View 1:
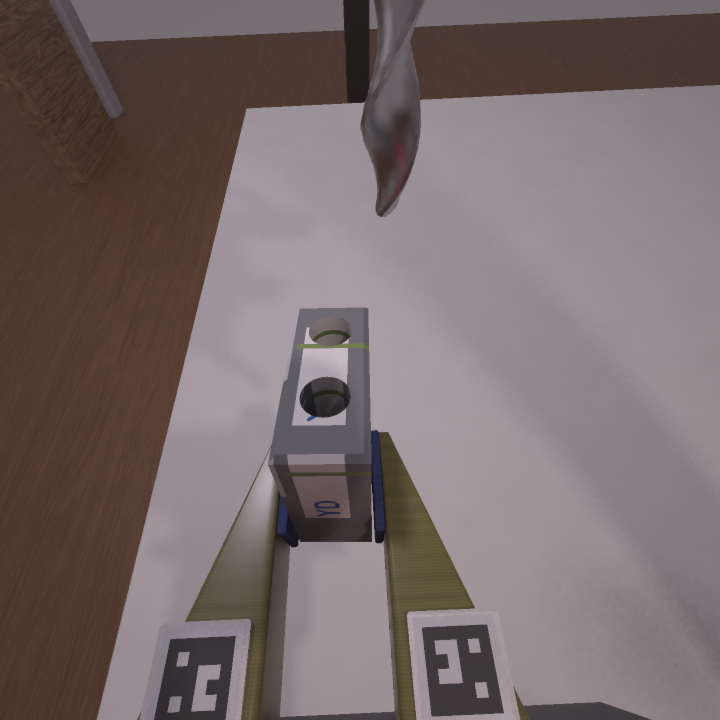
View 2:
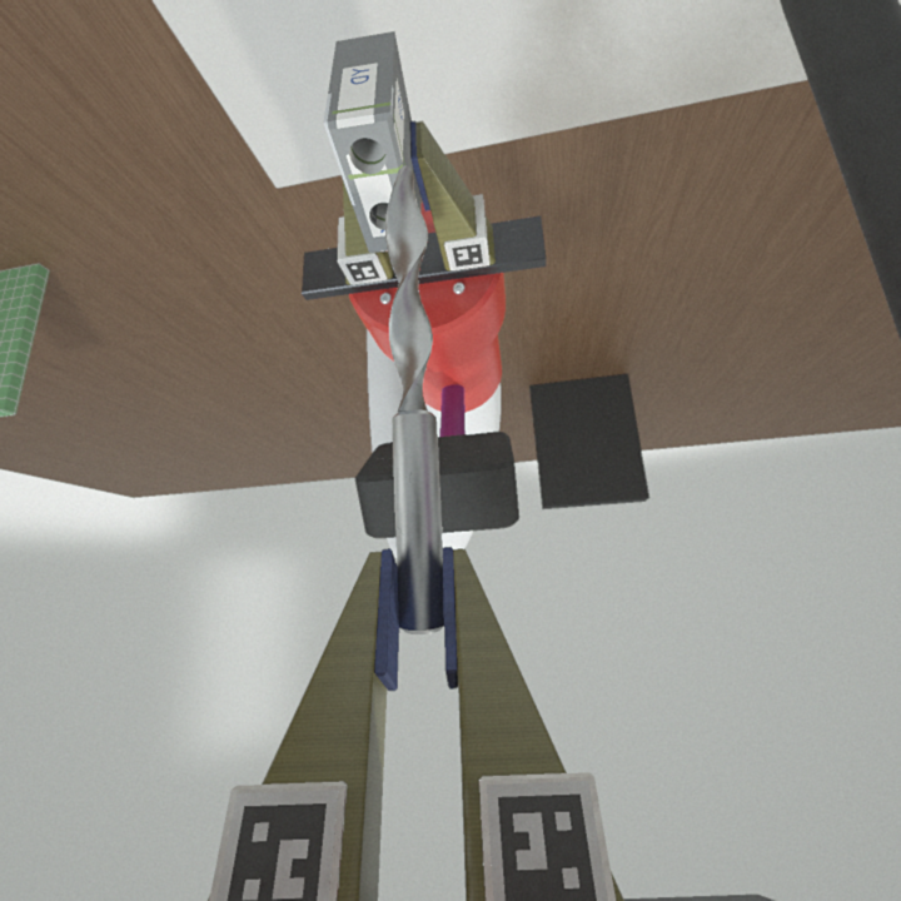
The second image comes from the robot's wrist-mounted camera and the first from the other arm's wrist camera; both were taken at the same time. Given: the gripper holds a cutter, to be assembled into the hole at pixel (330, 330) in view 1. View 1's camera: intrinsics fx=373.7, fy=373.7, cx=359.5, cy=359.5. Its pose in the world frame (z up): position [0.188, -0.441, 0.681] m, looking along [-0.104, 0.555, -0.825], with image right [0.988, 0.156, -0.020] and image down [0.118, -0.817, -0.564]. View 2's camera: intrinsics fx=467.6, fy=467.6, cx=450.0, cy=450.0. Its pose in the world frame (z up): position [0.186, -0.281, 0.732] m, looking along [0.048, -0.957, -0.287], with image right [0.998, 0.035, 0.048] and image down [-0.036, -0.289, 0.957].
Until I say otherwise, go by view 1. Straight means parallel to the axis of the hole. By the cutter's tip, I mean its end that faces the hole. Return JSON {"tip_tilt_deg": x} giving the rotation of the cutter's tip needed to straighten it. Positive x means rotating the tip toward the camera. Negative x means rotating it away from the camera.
{"tip_tilt_deg": 18.4}
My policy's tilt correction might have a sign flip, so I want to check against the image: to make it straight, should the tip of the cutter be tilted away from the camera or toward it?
The tip should be tilted toward the camera.
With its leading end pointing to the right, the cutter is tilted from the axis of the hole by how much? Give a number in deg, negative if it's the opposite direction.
1.3
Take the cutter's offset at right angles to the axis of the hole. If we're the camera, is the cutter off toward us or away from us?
away from us
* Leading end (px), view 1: [387, 199]
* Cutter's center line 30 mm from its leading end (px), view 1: [394, 15]
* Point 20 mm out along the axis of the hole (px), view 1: [322, 257]
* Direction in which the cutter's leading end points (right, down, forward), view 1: [0.04, 0.42, 0.91]
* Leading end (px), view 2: [404, 180]
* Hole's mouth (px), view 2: [367, 156]
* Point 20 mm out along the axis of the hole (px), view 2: [364, 203]
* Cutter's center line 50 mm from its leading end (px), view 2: [412, 381]
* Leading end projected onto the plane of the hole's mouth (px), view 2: [406, 114]
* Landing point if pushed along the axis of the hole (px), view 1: [384, 304]
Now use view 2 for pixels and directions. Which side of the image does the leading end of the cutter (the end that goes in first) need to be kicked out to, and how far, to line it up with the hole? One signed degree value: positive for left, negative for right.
-4.8°
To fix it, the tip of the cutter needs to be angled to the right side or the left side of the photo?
It needs to be angled to the right side.
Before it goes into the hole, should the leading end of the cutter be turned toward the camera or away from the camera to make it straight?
away
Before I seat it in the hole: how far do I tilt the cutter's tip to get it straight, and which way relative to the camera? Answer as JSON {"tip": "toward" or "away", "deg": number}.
{"tip": "away", "deg": 17.8}
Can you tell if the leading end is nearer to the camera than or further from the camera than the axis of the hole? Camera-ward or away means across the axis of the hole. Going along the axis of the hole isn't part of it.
Nearer
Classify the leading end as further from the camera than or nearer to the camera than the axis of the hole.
Nearer
